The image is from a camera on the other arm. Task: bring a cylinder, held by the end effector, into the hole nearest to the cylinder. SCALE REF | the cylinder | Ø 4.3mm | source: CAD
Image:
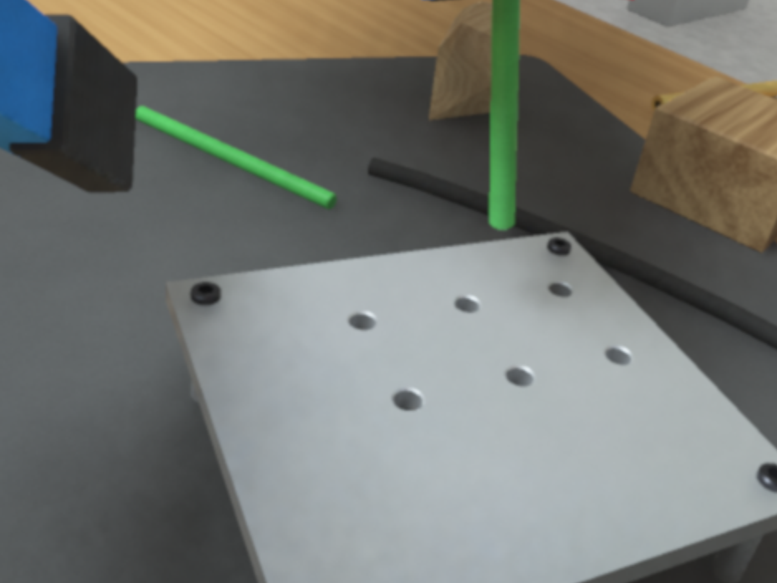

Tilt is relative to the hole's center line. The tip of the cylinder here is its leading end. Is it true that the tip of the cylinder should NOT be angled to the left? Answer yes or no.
no
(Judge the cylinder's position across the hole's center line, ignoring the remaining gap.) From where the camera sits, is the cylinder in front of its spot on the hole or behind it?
behind
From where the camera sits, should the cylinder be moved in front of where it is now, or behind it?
in front
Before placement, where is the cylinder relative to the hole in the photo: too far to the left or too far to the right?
It's too far to the right.
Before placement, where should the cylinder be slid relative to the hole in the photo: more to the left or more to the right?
It should be slid more to the left.
